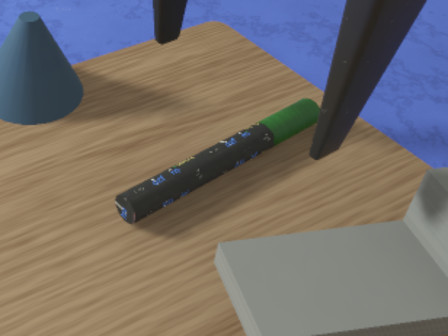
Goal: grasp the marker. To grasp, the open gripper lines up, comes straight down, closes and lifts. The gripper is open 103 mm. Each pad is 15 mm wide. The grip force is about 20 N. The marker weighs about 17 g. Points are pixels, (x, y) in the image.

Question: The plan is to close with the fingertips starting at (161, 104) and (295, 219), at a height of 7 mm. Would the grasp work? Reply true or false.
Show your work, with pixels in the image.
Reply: Way in: clear.
The fingers overlap it by 9 mm from their tips.
Width at the pads: 15 mm
Once gripped, the pads press on it head-on.
Weight: about 17 g
Center of mass: (225, 155), 1 mm horizontally from the middle of where it's gripped
The pads can hold that.
Answer: true
